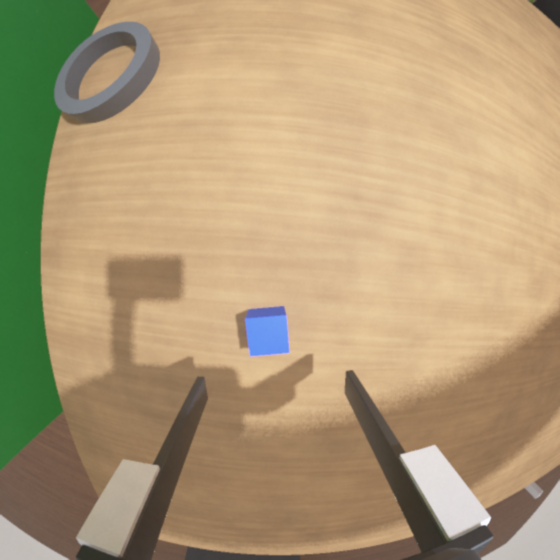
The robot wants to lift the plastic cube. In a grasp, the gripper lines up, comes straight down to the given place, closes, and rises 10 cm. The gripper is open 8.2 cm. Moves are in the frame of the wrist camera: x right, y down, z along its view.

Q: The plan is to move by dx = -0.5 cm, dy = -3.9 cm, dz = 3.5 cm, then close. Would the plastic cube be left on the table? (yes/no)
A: no

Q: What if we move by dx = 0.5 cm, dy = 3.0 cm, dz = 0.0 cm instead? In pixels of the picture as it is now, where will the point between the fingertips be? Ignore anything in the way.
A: (284, 430)

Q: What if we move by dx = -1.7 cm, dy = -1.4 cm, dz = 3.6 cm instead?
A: (251, 349)
